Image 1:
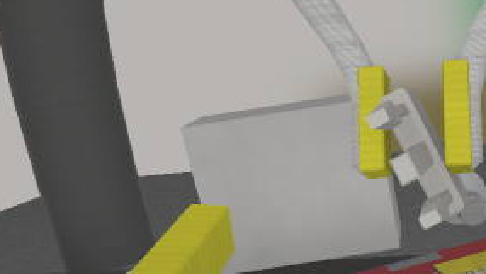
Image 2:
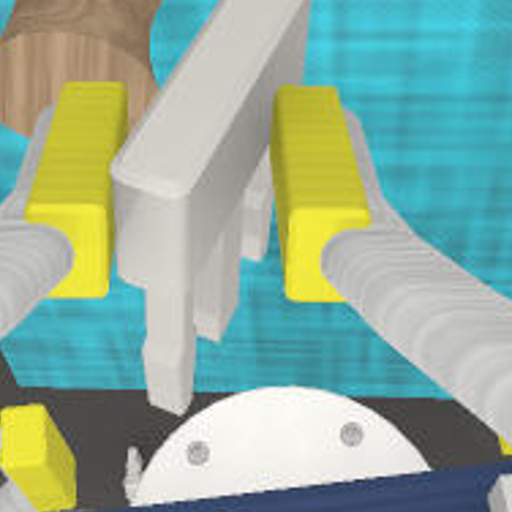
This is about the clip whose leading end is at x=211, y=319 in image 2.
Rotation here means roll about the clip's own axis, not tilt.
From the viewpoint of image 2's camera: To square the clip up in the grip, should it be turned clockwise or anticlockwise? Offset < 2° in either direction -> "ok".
Anticlockwise

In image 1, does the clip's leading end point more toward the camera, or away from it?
Toward

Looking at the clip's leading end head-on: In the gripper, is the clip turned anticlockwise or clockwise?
Anticlockwise

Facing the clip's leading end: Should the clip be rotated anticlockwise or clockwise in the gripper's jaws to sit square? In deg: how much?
Clockwise, 23°
